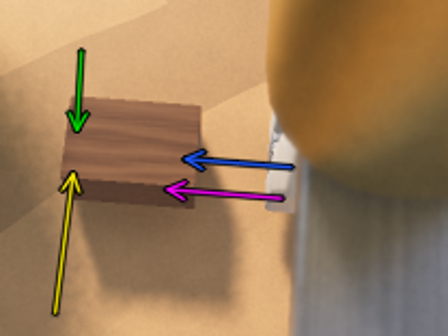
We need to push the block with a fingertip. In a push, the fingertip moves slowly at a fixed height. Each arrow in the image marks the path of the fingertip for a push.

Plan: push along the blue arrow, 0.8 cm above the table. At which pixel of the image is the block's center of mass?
[135, 154]

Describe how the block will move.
It slides along with almost no turn.
